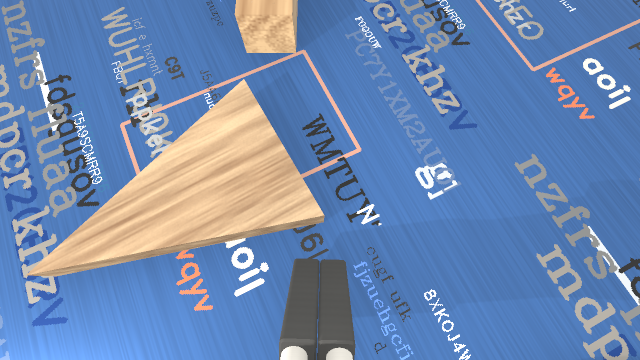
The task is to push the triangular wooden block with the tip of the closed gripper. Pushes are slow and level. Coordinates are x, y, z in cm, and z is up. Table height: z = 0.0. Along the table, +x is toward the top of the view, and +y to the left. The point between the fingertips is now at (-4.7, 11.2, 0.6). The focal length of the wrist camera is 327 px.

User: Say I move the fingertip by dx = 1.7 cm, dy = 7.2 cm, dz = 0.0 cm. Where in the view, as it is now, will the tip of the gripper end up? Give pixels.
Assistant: (113, 237)

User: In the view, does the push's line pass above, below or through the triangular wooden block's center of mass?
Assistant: Below it

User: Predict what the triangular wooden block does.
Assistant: It slides, and turns clockwise by about 20° (seen from above).

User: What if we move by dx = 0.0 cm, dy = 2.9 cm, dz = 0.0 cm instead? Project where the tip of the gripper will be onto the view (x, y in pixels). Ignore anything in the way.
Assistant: (233, 289)
